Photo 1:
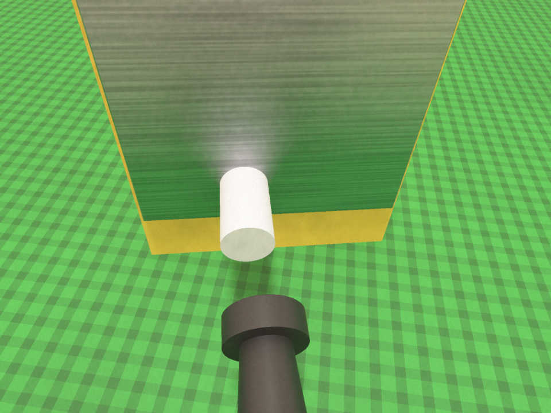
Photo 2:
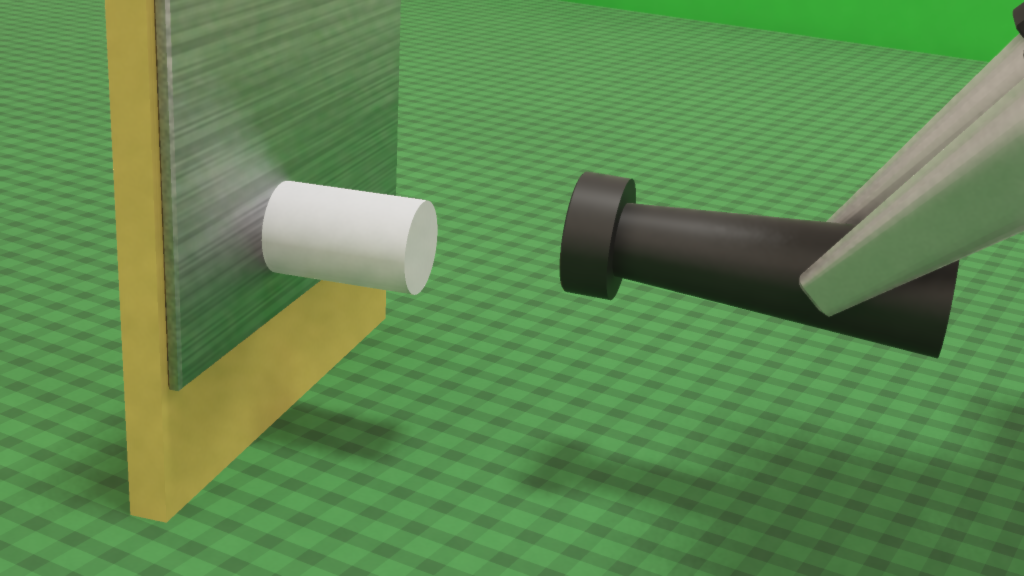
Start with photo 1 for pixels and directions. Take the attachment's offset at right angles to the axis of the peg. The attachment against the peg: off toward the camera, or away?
toward the camera
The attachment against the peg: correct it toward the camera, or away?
away
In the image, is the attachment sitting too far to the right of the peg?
Yes
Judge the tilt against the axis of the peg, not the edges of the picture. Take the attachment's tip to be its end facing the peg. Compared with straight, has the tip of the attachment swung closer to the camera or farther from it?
closer
